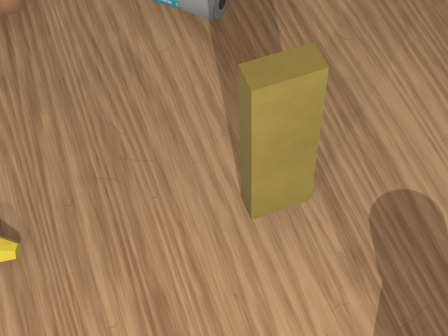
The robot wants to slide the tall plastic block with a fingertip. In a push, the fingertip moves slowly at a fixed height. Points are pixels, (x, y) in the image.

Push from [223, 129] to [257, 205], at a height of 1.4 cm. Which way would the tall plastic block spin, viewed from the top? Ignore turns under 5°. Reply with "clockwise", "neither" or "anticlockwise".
anticlockwise
